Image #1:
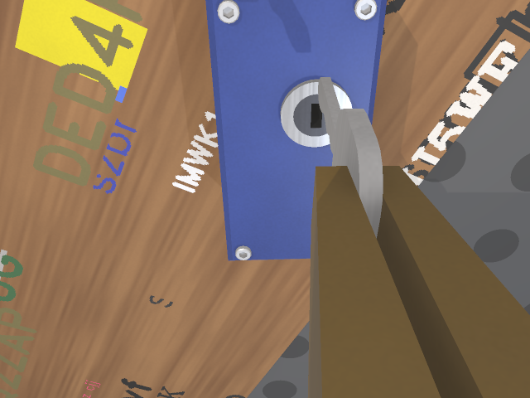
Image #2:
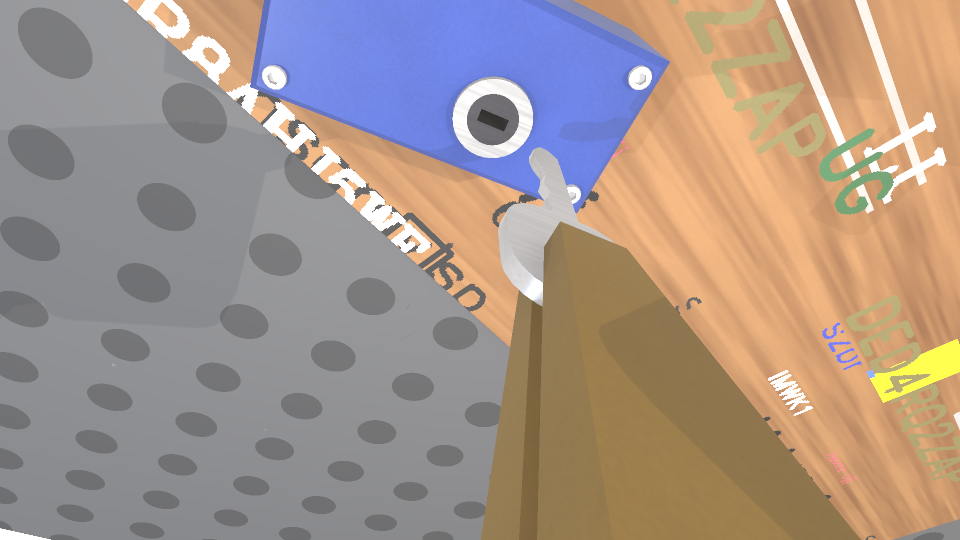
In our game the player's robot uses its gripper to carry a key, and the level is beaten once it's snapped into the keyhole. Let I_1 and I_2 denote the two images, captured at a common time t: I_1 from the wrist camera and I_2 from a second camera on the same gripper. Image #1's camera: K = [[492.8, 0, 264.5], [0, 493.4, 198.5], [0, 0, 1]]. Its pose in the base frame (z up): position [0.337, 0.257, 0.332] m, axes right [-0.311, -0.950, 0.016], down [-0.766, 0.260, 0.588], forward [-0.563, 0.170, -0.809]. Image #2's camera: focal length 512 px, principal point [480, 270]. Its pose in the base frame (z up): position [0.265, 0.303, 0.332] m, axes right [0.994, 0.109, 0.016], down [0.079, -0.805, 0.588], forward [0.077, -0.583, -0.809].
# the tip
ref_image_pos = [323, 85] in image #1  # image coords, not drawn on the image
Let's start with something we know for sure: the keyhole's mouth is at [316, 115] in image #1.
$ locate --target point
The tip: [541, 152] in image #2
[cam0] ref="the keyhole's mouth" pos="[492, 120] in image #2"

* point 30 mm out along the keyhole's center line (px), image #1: [330, 177]
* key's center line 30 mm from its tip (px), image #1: [340, 147]
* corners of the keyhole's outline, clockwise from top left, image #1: [311, 103], [322, 103], [321, 127], [310, 128]
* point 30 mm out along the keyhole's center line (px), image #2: [498, 175]
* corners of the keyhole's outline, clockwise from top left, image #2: [481, 108], [509, 120], [503, 131], [476, 120]
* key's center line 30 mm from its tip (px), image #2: [559, 218]
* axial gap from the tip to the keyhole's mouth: 7.8 mm
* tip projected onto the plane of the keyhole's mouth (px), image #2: [537, 140]
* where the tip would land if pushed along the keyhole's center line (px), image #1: [319, 72]
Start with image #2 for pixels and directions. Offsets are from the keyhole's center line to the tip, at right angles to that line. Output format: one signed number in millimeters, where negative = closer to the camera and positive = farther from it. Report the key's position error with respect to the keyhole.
7.3
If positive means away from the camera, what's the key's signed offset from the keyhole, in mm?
+7.3 mm
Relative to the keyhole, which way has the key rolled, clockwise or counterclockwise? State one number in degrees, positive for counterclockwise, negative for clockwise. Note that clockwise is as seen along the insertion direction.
-1
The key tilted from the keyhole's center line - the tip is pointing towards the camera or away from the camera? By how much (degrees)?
0°
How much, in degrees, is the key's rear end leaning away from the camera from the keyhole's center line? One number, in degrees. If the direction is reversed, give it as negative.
0
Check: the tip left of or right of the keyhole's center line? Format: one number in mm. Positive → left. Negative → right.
-9.6
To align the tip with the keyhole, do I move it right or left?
left
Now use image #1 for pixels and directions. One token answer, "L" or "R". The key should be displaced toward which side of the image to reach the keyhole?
L
